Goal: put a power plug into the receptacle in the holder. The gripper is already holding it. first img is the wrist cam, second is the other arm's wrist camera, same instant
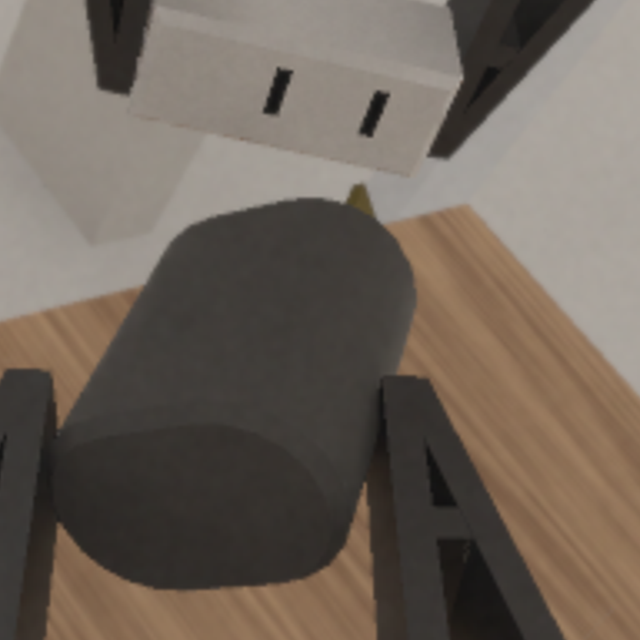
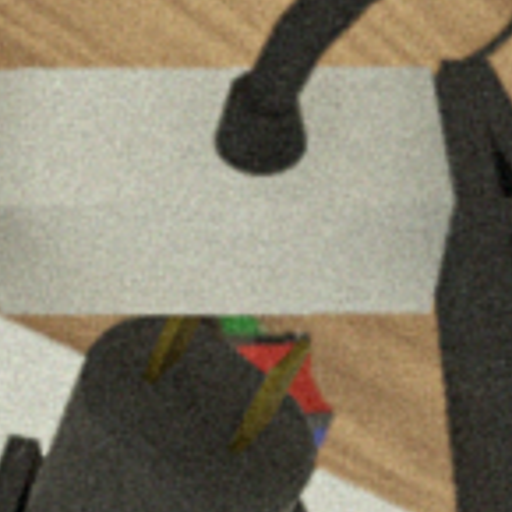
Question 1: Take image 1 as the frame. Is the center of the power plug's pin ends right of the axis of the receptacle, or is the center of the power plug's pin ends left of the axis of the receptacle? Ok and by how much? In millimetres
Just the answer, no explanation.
1.9 mm left
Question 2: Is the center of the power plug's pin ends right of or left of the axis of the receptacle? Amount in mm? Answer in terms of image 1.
1.9 mm left
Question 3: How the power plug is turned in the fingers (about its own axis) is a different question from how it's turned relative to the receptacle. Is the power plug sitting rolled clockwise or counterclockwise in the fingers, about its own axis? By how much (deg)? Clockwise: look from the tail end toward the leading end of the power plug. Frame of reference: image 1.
23° counterclockwise
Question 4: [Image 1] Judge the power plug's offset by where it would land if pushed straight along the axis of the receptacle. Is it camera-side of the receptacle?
No.
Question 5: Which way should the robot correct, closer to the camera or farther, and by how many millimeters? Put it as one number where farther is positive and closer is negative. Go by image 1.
-4.4 mm
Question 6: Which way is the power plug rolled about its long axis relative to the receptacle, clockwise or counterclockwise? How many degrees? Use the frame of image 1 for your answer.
38° counterclockwise
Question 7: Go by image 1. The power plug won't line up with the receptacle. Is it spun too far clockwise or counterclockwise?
It's spun 38° too far counterclockwise.
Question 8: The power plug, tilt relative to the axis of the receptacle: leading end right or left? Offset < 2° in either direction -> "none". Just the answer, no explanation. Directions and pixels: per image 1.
right
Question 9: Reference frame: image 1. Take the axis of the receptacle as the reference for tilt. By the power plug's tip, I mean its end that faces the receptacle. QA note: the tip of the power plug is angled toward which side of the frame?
Right
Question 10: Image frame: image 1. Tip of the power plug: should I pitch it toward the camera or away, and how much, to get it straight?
Toward, 11°
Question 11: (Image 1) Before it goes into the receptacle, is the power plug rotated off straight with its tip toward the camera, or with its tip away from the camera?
It's rotated with its tip away from the camera.
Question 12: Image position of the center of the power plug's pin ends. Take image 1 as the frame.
[317, 216]
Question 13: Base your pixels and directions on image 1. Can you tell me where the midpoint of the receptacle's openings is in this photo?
[325, 103]
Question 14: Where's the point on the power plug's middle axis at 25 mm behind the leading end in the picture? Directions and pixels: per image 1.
[265, 334]
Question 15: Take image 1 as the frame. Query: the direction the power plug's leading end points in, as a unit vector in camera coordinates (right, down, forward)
[0.29, -0.64, 0.71]
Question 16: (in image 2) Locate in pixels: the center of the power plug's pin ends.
[246, 318]
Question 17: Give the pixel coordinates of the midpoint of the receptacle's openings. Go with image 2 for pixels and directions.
[254, 261]
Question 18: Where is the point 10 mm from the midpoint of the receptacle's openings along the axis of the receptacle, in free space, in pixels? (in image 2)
[251, 322]
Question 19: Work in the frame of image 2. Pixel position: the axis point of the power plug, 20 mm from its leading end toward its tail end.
[192, 424]
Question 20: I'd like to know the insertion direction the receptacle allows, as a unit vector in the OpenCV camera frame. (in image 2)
[-0.01, -0.67, -0.75]
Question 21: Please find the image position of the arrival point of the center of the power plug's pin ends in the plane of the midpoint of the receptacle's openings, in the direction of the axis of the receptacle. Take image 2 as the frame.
[251, 222]
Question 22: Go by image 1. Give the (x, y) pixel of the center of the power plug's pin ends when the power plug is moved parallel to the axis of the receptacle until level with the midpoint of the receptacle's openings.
[312, 134]
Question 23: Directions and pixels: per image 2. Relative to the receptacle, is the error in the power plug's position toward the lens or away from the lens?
Away from the lens
